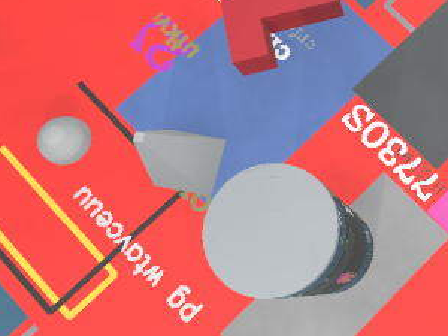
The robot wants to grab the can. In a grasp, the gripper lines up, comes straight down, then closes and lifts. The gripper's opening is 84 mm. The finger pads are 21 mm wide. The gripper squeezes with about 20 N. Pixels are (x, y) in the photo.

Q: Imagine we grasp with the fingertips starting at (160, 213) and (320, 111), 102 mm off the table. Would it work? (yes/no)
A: no
